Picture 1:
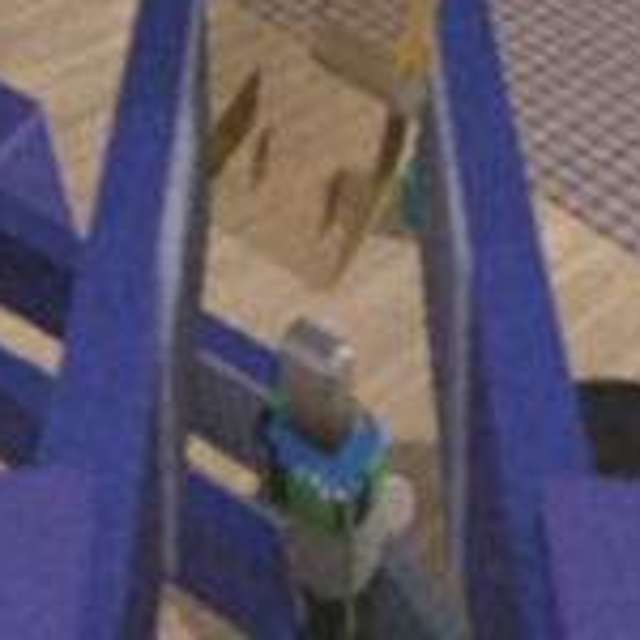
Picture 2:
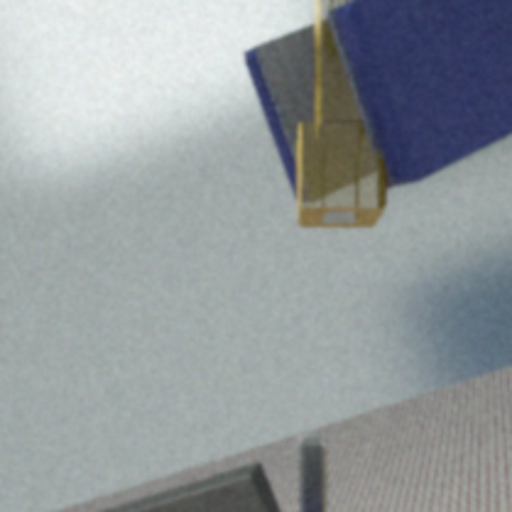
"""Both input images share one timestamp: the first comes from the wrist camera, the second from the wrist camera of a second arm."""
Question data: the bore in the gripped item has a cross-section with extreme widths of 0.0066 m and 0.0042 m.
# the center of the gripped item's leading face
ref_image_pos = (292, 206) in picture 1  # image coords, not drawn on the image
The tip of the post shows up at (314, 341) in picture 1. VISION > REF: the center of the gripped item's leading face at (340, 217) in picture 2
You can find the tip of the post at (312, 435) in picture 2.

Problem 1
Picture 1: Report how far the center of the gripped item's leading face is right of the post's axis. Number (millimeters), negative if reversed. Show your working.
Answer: Leading end at (292, 206), post at (314, 341)
Gap along the axis ≈ 27.0 mm
Pushed straight on, it lands at (301, 377)
Its miss has a component of 14.9 px left
Scale that way ≈ 10.95 px/mm
Offset = 14.9 / 10.95 = 1.4 mm
Final answer: -1.4
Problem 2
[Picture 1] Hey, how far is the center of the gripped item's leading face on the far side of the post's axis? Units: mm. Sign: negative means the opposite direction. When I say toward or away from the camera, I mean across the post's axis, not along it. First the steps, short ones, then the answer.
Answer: Picture 1: leading end at (292, 206), post at (314, 341)
Picture 2: leading end at (340, 217), post at (312, 435)
Let g be the gap along the axis, d the offset away from picture 1's camera, and s the offset to the right in picture 1
s ≈ -1.4 mm
In picture 1 it looks 10.0 mm out along the axis: 0.48 g + 0.88 d + 0.01 s = 10.0
In picture 2 it looks 26.8 mm out along the axis: 0.99 g - 0.09 d + 0.13 s = 26.8
Solving: g = 27.0 mm, d = -3.3 mm
Final answer: -3.3
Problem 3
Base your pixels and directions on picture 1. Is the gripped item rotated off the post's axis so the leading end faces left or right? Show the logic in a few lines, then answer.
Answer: Leading end at (292, 206)
20 mm back along its center line: (313, 67)
If it were straight, that would be at (284, 48)
The difference has a component of 27.9 px right
At about 13.73 px/mm, that's 27.9 / 13.73 = 2.0 mm
Its rear end leans asin(2.0 / 20) = 6° that way, so its leading end points left
Final answer: Left
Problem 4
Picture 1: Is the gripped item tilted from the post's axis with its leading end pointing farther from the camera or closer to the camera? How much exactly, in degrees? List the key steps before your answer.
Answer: Leading end at (292, 206)
20 mm back along its center line: (313, 67)
If it were straight, that would be at (284, 48)
The difference has a component of 17.9 px closer to the camera
At about 11.27 px/mm, that's 17.9 / 11.27 = 1.6 mm
Its rear end leans asin(1.6 / 20) = 5° that way, so its leading end points farther from the camera
Final answer: Farther, 5°
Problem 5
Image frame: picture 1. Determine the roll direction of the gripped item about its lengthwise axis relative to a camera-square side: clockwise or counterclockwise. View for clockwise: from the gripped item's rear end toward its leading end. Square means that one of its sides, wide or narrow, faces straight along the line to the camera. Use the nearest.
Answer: Clockwise
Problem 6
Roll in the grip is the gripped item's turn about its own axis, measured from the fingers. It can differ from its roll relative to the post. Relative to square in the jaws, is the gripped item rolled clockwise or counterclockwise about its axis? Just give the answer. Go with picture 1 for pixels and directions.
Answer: Clockwise
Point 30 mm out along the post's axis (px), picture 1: (307, 146)
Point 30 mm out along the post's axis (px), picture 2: (311, 192)
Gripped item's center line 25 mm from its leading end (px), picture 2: (340, 12)
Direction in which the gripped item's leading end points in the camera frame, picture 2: [0.00, 1.00, 0.03]
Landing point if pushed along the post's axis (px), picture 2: (340, 433)
